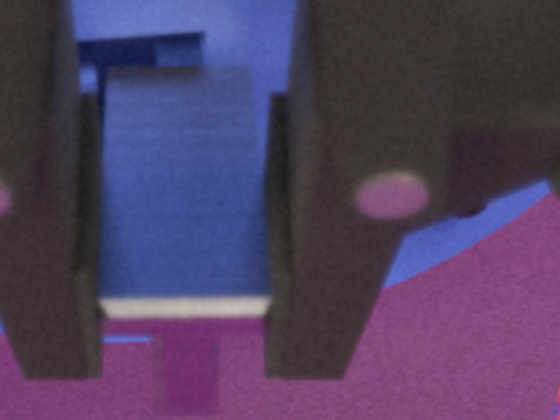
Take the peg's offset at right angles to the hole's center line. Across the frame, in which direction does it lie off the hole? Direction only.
right

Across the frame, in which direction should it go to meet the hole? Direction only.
left

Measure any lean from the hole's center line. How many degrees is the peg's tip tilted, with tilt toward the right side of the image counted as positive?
5°

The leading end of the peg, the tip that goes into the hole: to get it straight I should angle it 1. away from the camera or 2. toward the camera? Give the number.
2

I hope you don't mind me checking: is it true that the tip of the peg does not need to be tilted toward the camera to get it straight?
No

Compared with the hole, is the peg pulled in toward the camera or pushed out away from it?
Pushed out

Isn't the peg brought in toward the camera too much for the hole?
No
